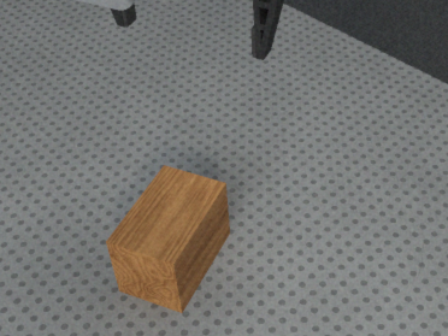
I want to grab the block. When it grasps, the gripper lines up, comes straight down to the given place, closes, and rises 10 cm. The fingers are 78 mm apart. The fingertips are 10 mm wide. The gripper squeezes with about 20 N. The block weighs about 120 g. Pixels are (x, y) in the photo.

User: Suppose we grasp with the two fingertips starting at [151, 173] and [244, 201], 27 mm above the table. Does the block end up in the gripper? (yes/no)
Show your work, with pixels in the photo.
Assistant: Way in: clear.
Between the pads: nothing. They close 6 mm to the side of it.
Answer: no
